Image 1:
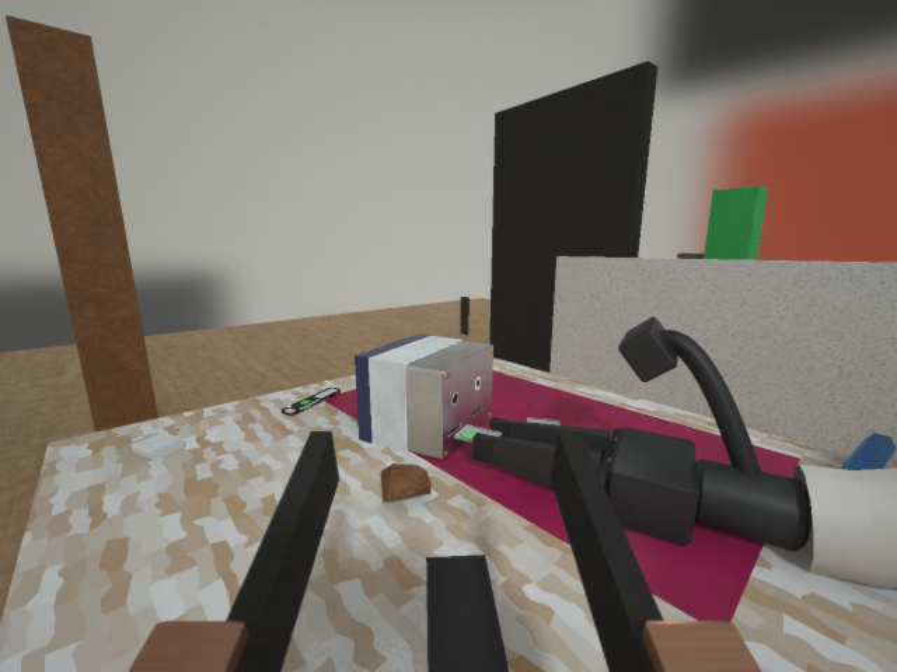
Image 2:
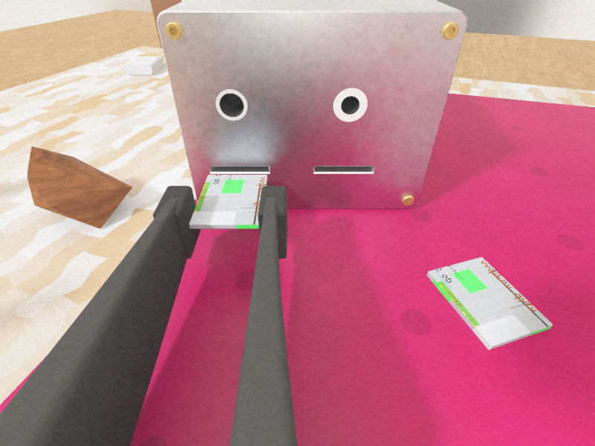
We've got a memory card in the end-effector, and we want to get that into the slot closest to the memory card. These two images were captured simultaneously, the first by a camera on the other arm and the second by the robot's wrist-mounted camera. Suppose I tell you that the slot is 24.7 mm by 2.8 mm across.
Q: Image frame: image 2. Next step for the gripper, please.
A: It's lined up and straight, so guide it straight in.
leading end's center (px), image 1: [460, 430]
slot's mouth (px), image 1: [455, 429]
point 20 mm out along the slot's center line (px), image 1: [476, 434]
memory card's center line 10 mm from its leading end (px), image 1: [471, 433]
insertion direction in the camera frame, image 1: [-0.87, -0.11, 0.48]
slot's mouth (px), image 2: [239, 169]
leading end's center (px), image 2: [237, 176]
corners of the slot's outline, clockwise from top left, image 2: [209, 166], [268, 166], [269, 172], [210, 172]
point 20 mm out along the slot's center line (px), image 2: [232, 197]
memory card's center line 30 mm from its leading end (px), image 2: [226, 223]
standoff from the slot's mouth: 5.1 mm
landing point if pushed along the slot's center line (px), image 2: [239, 170]
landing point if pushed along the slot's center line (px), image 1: [455, 429]
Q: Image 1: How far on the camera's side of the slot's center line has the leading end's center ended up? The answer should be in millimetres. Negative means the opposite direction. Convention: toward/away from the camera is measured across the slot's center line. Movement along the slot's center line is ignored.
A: -0.1
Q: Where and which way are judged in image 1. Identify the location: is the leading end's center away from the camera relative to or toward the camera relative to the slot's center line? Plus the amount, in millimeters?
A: away, 0.1 mm
